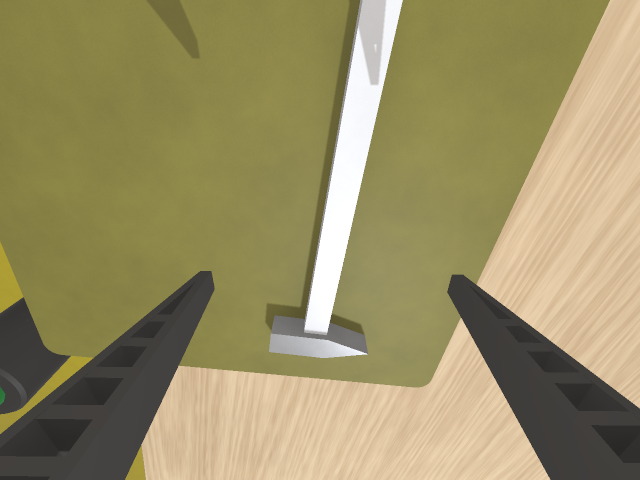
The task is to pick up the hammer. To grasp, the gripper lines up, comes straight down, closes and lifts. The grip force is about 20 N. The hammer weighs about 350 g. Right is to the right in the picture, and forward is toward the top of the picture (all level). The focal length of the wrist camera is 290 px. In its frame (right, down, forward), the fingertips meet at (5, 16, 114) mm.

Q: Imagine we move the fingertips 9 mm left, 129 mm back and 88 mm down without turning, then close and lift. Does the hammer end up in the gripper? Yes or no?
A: No

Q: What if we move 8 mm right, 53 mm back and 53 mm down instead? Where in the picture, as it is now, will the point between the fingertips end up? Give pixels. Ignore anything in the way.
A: (339, 301)

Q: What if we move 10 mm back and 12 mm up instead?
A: (332, 321)

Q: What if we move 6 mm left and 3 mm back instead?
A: (316, 287)

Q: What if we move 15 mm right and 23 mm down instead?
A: (362, 252)
